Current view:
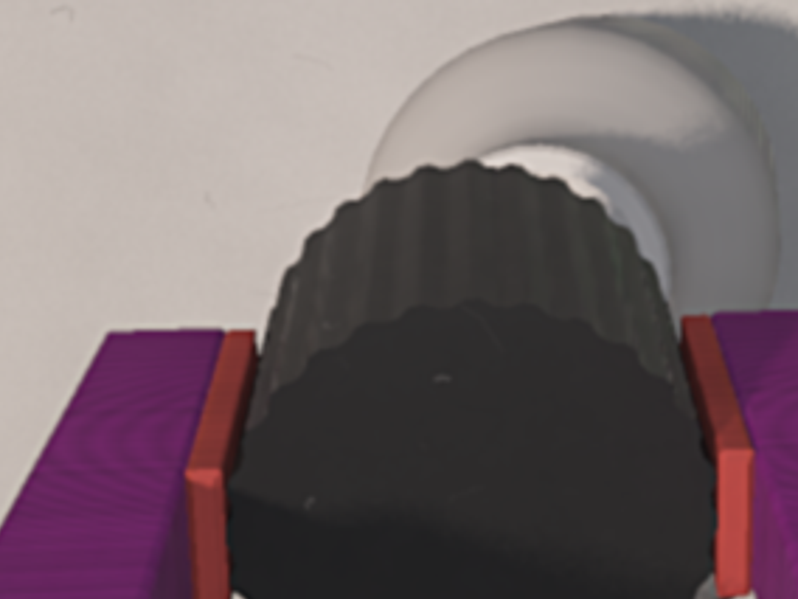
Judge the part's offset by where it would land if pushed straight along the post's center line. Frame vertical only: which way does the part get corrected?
Toward the bottom
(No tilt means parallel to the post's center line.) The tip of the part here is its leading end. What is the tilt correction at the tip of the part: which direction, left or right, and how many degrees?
Right, 9.0°
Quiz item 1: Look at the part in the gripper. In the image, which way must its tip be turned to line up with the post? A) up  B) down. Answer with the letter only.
B
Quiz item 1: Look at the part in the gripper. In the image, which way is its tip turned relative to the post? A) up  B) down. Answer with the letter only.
A
